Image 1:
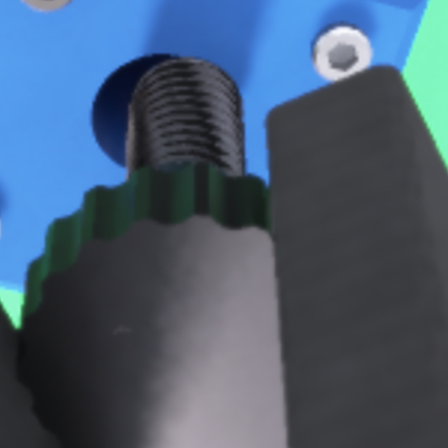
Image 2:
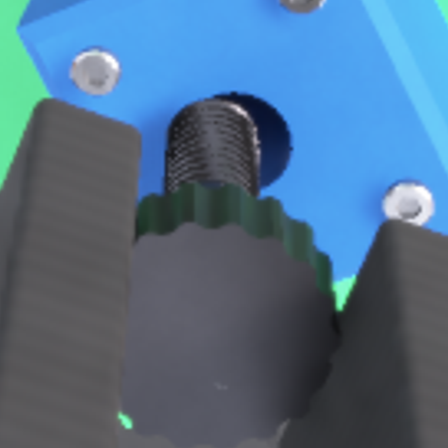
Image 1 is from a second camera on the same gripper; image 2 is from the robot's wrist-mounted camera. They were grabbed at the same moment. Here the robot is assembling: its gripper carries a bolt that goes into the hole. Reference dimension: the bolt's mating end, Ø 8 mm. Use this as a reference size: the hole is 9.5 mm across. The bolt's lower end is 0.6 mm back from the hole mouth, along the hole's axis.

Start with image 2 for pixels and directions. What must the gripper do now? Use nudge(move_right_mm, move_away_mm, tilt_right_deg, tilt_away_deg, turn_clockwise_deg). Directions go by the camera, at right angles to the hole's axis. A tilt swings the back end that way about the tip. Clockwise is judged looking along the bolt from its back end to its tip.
nudge(2.2, 0.2, -6, -1, 0)
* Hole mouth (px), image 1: (158, 115)
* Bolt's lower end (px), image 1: (186, 104)
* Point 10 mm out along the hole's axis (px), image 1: (172, 187)
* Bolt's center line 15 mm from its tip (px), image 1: (186, 226)
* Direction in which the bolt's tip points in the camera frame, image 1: [-0.01, -0.35, 0.94]
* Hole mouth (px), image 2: (237, 143)
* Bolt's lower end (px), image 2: (212, 137)
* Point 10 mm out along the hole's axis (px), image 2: (223, 201)
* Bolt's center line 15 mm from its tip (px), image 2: (210, 235)
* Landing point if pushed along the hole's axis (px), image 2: (213, 134)
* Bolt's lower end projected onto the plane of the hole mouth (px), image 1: (185, 100)
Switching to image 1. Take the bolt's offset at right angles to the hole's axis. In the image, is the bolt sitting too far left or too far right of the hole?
Right
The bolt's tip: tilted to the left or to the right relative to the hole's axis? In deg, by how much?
Right, 6 degrees
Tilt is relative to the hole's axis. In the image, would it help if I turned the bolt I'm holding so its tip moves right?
No
